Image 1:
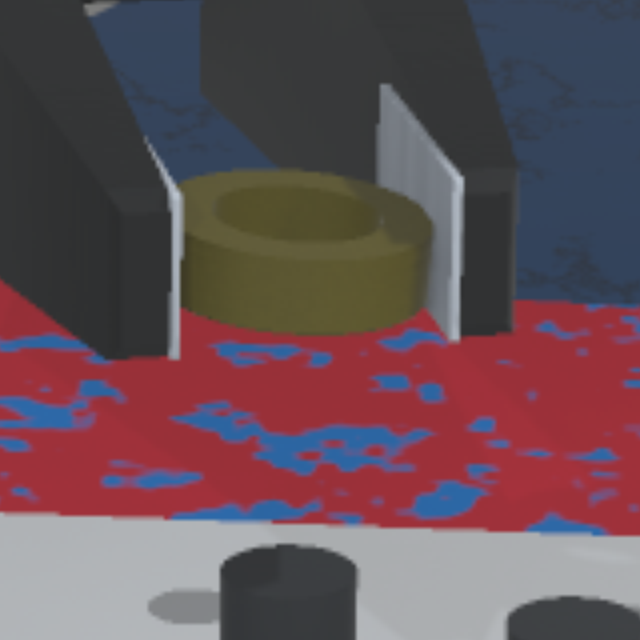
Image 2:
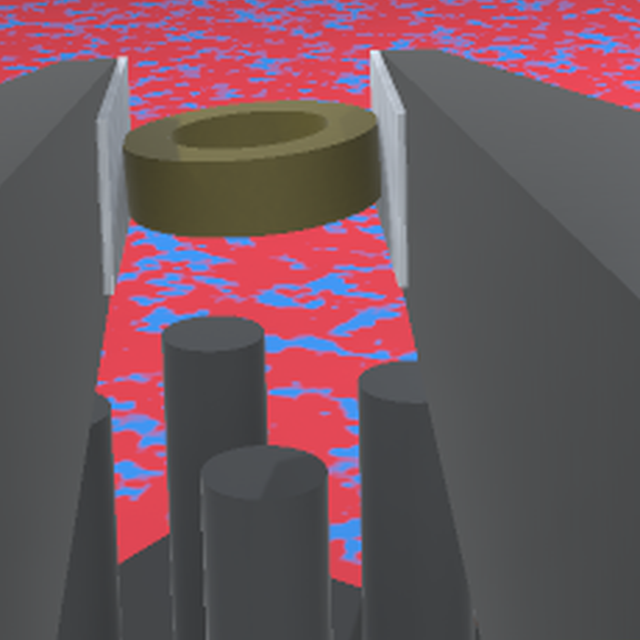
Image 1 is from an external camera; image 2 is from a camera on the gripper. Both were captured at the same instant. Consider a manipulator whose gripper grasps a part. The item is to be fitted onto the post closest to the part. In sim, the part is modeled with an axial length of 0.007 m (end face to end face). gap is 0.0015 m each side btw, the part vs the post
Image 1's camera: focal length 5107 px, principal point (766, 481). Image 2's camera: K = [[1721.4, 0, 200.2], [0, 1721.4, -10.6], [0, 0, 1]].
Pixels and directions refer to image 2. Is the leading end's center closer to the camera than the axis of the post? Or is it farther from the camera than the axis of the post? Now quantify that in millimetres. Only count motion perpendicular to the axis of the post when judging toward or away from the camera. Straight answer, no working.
Closer, 0.1 mm
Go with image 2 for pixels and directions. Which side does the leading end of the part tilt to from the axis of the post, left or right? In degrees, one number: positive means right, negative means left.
4
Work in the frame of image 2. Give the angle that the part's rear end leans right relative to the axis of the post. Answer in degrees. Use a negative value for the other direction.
-4
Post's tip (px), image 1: (288, 570)
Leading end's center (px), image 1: (291, 289)
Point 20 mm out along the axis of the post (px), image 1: (290, 374)
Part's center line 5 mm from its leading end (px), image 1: (295, 238)
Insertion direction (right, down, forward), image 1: [-0.04, 0.93, 0.37]
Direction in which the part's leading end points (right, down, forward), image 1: [-0.11, 0.93, 0.36]
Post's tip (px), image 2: (264, 471)
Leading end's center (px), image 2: (255, 201)
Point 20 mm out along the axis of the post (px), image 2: (258, 282)
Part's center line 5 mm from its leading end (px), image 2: (251, 152)
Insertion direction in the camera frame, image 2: [0.04, 0.99, 0.15]
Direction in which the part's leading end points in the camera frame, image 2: [0.10, 0.99, 0.14]
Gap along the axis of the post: 28.4 mm
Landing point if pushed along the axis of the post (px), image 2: (264, 472)
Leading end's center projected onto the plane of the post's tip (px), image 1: (288, 570)
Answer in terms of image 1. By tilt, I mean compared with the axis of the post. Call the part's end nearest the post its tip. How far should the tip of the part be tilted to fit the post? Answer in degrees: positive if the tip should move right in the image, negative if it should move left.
+4°
